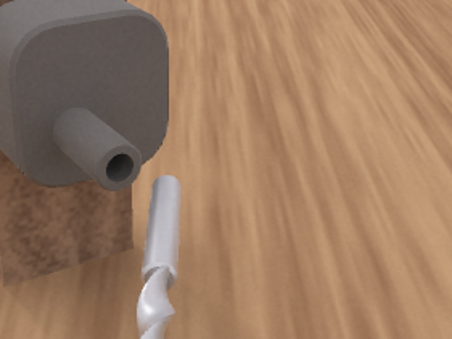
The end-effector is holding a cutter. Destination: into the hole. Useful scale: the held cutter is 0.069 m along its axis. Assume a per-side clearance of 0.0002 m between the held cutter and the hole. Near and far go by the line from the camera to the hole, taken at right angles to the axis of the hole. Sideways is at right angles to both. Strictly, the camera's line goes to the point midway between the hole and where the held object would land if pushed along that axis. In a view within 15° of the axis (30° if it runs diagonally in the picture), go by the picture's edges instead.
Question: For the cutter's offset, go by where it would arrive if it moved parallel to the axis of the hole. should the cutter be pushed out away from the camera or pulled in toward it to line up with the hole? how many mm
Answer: pulled in toward the camera, 3.7 mm

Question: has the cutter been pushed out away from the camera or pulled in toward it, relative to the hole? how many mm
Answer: pushed out away from the camera, 3.7 mm

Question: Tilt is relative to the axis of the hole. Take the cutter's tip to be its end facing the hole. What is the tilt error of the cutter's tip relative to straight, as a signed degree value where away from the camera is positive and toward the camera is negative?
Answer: +24.7°
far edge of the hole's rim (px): (129, 175)
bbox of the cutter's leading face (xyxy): [155, 176, 178, 198]
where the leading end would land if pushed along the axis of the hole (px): (141, 166)
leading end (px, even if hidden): (166, 187)
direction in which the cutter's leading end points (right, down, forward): [0.03, -0.46, 0.89]
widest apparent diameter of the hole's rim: 31 px
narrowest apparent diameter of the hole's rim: 25 px
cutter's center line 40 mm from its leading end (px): (156, 313)
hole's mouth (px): (119, 168)

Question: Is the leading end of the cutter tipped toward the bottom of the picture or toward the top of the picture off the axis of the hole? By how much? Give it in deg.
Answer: up, 21.2 degrees

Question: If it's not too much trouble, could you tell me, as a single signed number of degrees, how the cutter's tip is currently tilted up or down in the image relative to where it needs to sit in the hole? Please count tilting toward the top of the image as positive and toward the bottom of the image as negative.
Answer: +21.2°
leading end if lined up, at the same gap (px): (144, 188)
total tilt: 32.1 degrees
